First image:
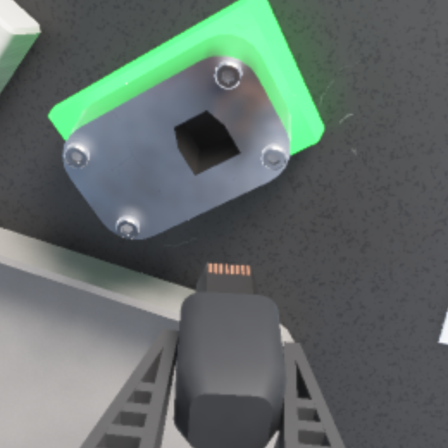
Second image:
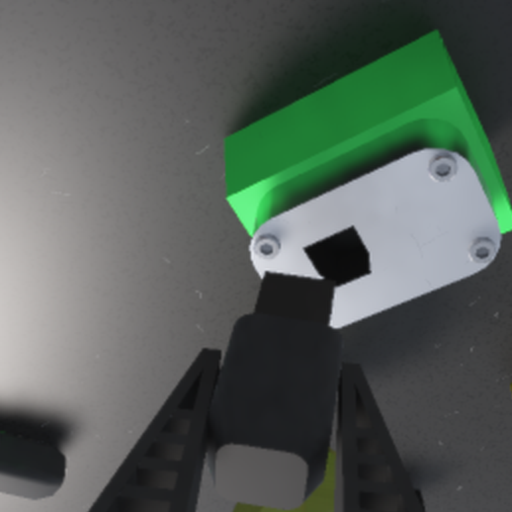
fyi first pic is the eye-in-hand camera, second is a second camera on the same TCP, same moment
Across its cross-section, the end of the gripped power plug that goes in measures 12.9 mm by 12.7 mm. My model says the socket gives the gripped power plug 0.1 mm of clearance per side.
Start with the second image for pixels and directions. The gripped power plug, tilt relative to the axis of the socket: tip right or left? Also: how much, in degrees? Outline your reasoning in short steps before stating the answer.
Tip at (297, 303)
30 mm back along its center line: (272, 421)
If it were straight, that would be at (287, 414)
The difference has a component of 15.3 px left
At about 6.48 px/mm, that's 15.3 / 6.48 = 2.4 mm
Its tail end leans asin(2.4 / 30) = 5° that way, so its tip points right
=> right, 5°
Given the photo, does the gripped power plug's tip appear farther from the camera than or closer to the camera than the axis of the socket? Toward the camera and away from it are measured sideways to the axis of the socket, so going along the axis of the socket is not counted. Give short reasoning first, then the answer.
The second image: tip at (297, 303), socket at (340, 259)
The first image: tip at (226, 290), socket at (204, 142)
Let g be the gap along the axis, d the offset away from the second image's camera, and s the offset to the right in the second image
s ≈ -8.3 mm
In the second image it looks 8.1 mm out along the axis: 0.52 g + 0.85 d + 0.03 s = 8.1
In the first image it looks 28.2 mm out along the axis: 0.41 g - 0.89 d + 0.19 s = 28.2
Solving: g = 40.4 mm, d = -14.9 mm
=> closer
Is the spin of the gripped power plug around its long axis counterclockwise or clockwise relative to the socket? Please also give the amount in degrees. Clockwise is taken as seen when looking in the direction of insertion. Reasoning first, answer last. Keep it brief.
Across its tip, its midline runs from (262, 298) to (332, 308)
Matched to the socket, that would run from (267, 314) to (328, 292)
So it's rolled about 34° clockwise
=> clockwise, 34°
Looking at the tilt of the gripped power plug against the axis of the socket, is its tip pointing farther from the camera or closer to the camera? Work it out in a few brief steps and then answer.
If it were straight, the gripped power plug would be seen about 35° from end-on
It's seen about 38° from end-on
Its tail end leans 38 - 35 = 3° farther from the camera, so its tip points closer to the camera
=> closer
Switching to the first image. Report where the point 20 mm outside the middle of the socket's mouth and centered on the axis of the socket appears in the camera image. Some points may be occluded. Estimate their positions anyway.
(195, 180)
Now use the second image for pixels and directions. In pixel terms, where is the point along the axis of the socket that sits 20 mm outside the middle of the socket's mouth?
(339, 309)
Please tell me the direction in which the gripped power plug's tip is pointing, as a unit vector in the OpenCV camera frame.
[0.15, -0.64, 0.75]
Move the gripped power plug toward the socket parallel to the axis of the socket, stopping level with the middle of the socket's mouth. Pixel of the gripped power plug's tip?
(306, 199)
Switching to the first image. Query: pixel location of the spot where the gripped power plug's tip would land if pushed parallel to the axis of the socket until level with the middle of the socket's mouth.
(237, 199)
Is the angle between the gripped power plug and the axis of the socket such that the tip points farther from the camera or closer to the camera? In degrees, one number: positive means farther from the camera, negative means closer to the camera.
+4
